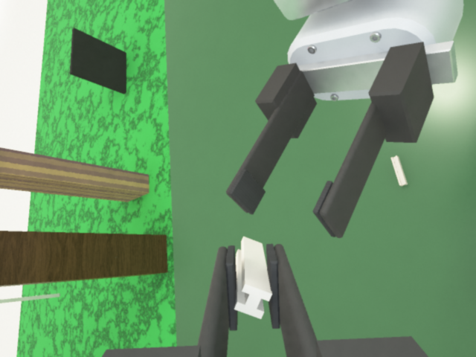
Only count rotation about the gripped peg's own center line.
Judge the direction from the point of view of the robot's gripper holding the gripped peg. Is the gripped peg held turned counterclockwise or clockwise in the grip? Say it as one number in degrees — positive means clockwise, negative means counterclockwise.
24.5
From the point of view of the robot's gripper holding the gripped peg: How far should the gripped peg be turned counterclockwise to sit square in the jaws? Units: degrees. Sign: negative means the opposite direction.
24.5
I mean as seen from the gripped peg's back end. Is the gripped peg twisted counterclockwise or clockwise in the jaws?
Clockwise
